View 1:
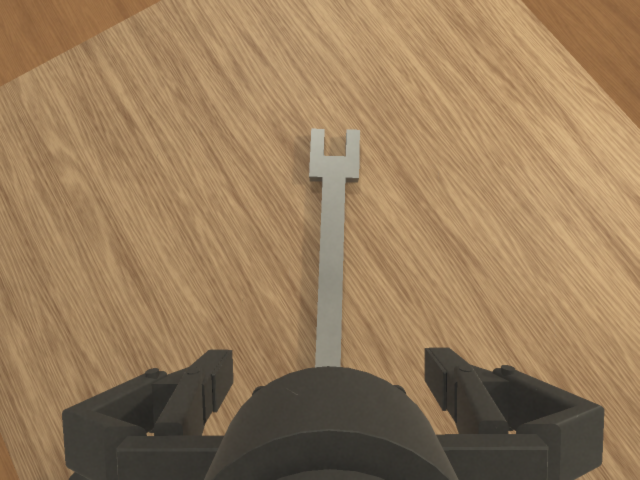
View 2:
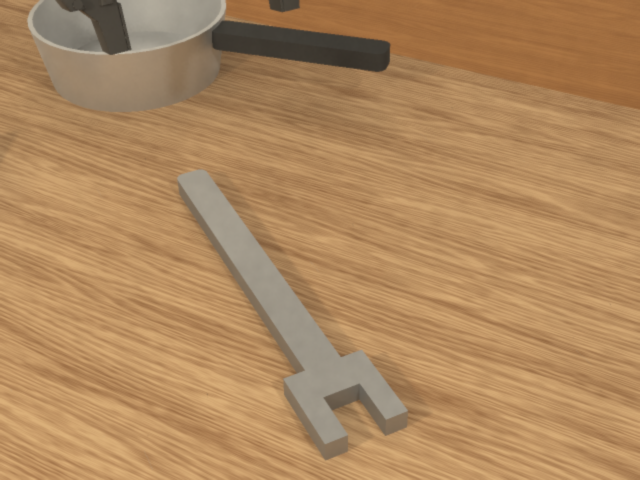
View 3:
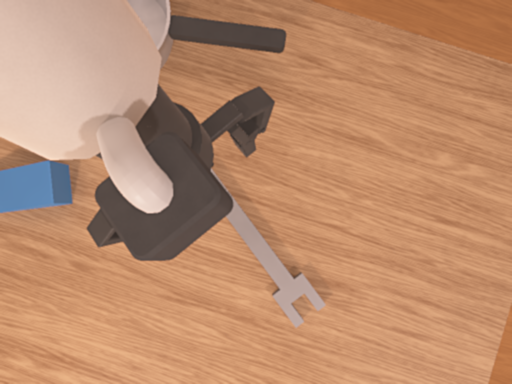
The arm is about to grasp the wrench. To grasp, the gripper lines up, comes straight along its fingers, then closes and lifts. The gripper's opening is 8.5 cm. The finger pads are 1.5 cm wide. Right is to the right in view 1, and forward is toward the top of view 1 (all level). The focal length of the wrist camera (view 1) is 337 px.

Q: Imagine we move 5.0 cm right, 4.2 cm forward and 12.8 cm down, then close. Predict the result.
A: A finger hits the wrench on the way in.

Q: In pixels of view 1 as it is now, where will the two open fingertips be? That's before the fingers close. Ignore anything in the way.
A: [336, 286] and [438, 284]
